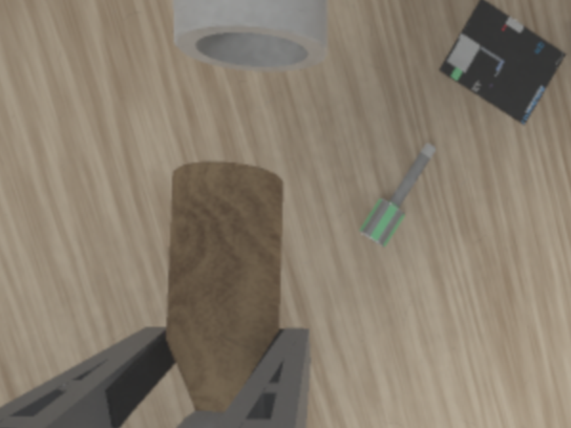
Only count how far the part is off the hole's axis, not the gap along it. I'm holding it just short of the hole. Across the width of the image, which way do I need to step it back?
To the right.

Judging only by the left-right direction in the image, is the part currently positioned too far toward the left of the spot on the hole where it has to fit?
Yes

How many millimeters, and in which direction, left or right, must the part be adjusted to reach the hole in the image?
4 mm, right

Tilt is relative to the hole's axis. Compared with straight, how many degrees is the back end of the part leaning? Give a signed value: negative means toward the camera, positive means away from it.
-7°

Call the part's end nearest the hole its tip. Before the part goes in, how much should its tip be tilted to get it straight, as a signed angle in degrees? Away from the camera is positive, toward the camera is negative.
-7°

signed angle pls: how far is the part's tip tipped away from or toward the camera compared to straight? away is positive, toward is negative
+7°

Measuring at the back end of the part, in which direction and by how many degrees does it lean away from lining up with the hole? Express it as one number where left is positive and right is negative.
+2°

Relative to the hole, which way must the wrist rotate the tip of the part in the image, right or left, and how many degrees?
Left, 2 degrees
